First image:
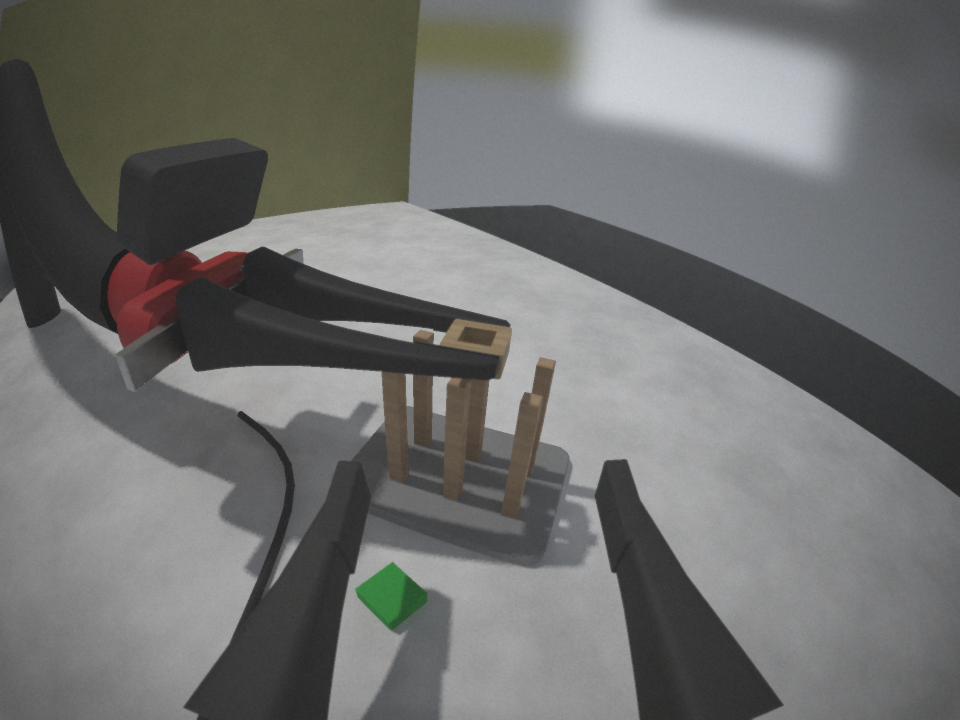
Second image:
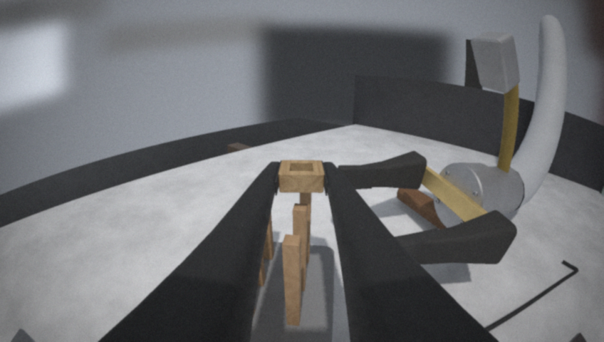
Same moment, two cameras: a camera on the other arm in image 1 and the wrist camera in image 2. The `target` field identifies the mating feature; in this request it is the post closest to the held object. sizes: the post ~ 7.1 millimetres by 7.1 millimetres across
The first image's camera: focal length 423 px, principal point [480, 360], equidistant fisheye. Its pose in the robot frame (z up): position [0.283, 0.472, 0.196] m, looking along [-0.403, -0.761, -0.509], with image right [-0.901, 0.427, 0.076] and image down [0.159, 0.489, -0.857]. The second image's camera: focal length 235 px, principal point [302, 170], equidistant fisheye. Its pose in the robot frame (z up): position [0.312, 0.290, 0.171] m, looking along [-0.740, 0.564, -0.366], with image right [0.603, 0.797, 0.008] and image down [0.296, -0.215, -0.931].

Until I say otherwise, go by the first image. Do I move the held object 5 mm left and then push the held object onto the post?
Not yet. Roll the held object 6.8° clockwise, as seen from its top. Then make that move, and guide it straight on.
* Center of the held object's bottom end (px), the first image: [475, 359]
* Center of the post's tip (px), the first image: [459, 380]
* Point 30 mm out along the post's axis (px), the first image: [463, 306]
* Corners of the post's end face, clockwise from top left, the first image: [454, 374], [469, 378], [464, 386], [448, 382]
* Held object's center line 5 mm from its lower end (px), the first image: [476, 347]
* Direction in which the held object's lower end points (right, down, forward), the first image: [-0.08, 0.86, 0.51]
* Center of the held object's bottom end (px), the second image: [301, 183]
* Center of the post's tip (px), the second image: [300, 206]
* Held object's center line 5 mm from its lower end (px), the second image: [301, 174]
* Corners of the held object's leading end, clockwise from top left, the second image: [282, 175], [320, 175], [323, 193], [278, 192]
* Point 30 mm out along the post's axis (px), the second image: [300, 150]
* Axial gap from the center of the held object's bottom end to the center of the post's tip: 10 mm
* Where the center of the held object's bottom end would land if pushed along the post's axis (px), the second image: [301, 201]
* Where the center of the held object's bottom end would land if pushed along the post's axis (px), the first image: [473, 383]
